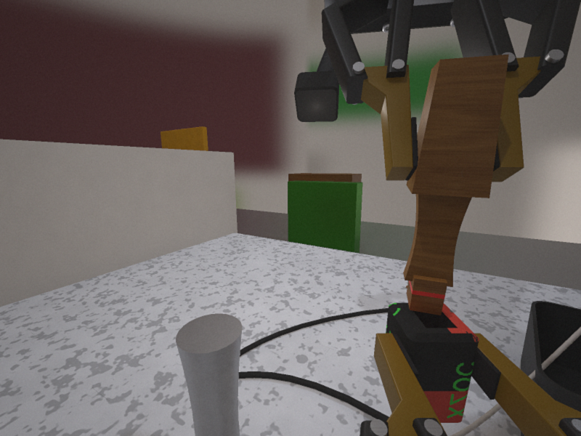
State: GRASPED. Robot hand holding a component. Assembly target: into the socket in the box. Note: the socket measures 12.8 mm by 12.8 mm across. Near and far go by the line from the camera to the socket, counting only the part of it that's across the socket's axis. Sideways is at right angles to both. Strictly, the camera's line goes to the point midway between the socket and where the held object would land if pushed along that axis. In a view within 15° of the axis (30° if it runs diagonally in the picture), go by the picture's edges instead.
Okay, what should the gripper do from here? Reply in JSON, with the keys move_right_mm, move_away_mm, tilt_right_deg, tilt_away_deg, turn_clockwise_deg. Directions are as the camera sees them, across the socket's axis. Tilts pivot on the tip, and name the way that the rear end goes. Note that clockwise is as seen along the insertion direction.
{"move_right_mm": 5.1, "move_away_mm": -3.3, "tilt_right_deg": -2, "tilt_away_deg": 3, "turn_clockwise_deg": -17}
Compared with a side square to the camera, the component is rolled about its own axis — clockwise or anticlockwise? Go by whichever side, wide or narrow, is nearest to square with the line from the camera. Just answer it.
anticlockwise
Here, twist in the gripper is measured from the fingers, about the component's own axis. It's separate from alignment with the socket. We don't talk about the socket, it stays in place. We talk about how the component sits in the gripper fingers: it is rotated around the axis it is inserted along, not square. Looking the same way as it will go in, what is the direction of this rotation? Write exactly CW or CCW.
CW
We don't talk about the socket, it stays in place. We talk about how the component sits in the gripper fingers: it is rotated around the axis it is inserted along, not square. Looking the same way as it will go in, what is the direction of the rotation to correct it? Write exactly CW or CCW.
CCW
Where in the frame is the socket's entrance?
(434, 317)
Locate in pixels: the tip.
(422, 304)
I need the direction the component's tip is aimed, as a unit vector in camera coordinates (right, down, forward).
[0.00, 0.95, 0.31]
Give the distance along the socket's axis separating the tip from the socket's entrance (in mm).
2.7 mm
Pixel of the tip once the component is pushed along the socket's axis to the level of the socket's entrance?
(421, 309)
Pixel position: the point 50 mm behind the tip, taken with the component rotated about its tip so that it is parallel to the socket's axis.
(438, 192)
